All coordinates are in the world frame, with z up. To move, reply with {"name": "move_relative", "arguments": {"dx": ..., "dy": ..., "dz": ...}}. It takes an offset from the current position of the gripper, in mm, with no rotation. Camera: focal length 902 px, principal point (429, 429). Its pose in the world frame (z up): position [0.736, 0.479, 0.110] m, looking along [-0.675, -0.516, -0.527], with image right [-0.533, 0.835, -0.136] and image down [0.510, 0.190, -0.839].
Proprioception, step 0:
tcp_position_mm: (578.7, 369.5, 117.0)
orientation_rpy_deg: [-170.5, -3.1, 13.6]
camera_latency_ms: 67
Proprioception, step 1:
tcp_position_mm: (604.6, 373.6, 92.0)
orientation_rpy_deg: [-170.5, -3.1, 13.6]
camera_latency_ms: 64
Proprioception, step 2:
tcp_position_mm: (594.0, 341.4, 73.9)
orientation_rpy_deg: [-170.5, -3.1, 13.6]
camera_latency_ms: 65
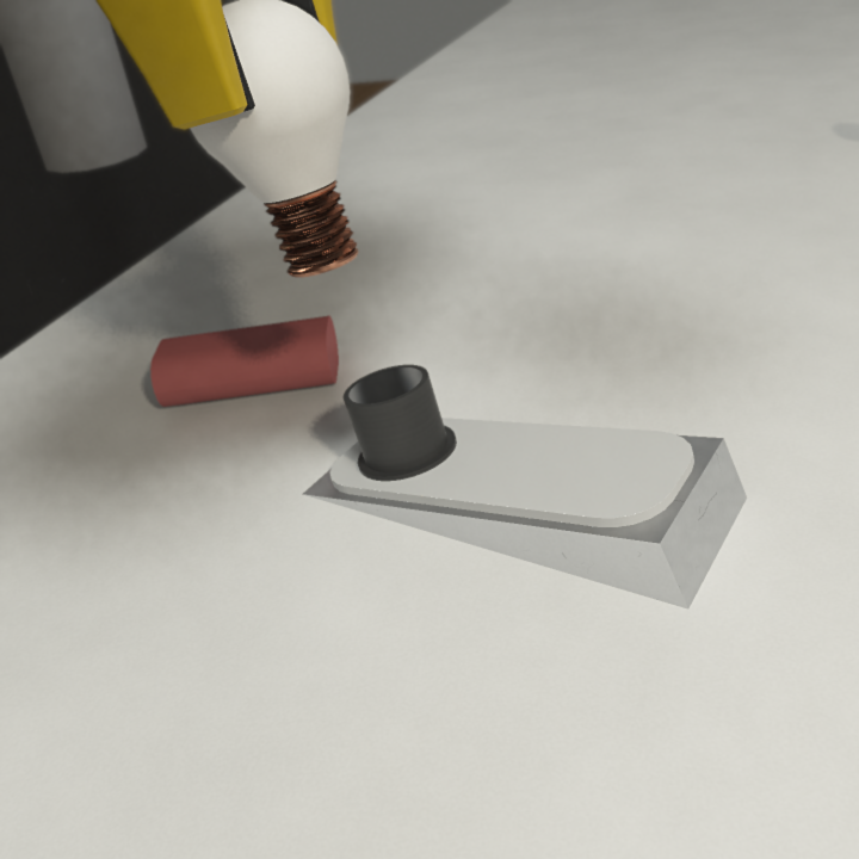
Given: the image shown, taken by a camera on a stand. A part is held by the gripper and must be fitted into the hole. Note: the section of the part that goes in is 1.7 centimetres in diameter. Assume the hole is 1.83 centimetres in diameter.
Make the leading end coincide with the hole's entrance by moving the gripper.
{"name": "move_relative", "arguments": {"dx": -3.7, "dy": 8.0, "dz": -31.6}}

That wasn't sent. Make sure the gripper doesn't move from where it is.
{"name": "move_relative", "arguments": {"dx": 0.0, "dy": 0.0, "dz": 0.0}}
